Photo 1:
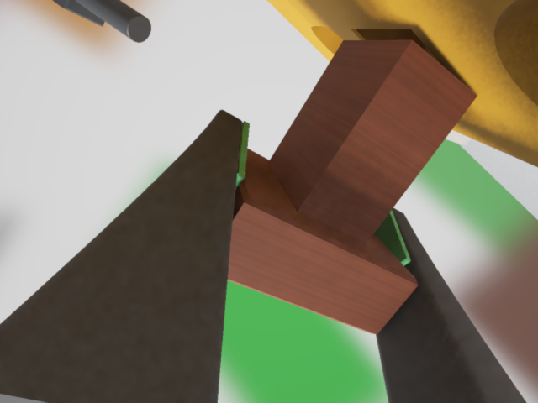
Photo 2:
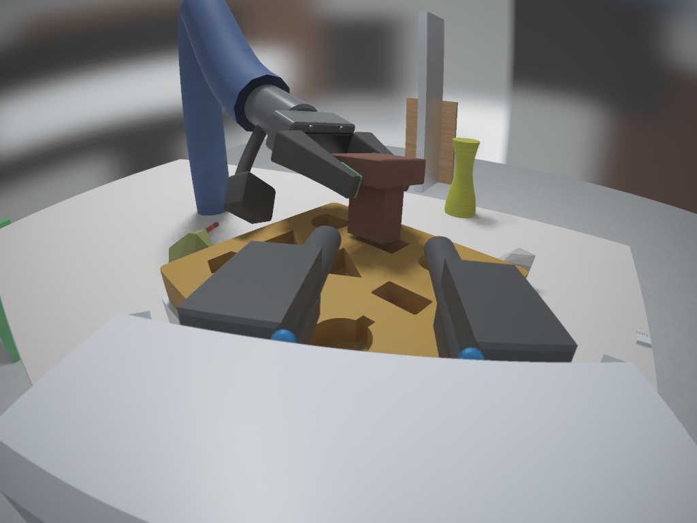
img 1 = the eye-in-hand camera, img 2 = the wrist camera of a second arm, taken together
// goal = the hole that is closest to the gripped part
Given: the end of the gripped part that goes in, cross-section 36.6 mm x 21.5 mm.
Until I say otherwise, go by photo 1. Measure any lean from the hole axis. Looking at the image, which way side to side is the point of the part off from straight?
Left
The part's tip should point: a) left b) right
b
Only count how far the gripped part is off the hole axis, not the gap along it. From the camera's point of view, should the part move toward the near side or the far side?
Toward the far side.
